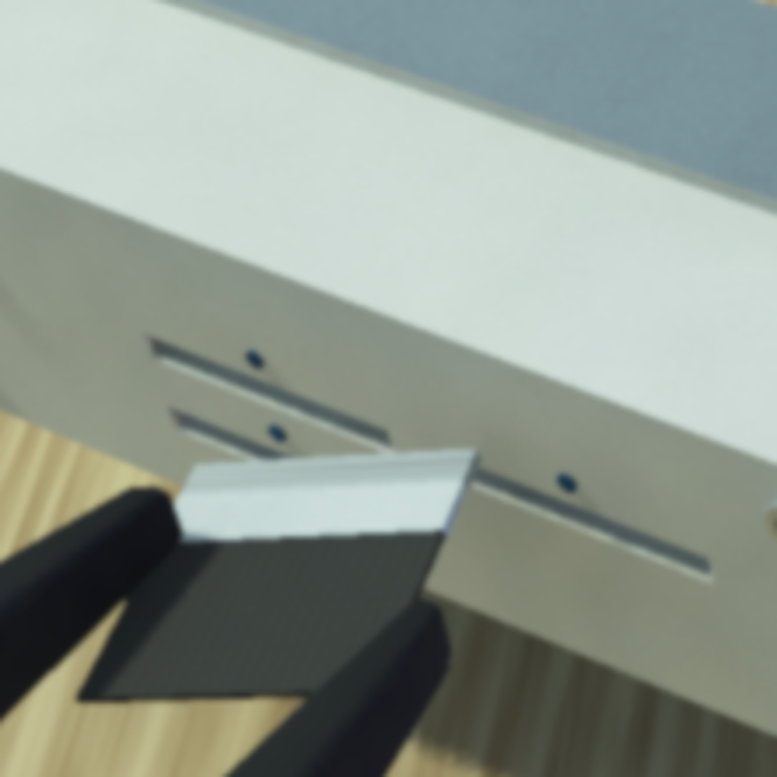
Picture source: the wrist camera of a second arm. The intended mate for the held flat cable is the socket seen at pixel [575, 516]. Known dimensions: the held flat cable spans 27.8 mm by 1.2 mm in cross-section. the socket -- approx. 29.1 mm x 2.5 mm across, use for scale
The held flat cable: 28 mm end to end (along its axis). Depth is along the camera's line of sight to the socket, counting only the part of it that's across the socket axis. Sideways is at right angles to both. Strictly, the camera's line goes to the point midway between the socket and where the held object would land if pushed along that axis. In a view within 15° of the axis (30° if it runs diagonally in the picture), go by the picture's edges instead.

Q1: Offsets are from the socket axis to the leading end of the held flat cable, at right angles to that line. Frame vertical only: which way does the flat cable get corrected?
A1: Toward the bottom

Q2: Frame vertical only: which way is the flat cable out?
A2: Toward the top

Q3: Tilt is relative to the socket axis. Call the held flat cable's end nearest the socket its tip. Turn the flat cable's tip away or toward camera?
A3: toward

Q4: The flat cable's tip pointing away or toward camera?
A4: away

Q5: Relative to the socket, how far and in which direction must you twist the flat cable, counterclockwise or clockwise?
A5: Twist it 12° clockwise.

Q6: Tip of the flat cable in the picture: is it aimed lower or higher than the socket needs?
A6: higher

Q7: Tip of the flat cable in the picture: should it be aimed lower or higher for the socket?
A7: lower

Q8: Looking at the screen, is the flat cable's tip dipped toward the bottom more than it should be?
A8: No

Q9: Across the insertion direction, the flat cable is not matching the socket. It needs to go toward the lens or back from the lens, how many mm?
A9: Toward the lens, 4.9 mm.

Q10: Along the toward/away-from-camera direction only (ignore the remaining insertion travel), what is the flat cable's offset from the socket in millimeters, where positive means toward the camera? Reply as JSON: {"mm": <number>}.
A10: {"mm": -4.9}

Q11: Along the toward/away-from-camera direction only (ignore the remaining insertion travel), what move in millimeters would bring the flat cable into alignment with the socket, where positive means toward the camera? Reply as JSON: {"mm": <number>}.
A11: {"mm": 4.9}

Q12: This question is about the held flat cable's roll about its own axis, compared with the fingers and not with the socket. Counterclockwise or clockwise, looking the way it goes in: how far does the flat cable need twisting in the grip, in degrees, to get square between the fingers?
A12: clockwise, 11 degrees

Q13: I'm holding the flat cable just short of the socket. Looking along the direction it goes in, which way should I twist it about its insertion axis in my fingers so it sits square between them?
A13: Clockwise

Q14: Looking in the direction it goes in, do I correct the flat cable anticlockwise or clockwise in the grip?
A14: clockwise
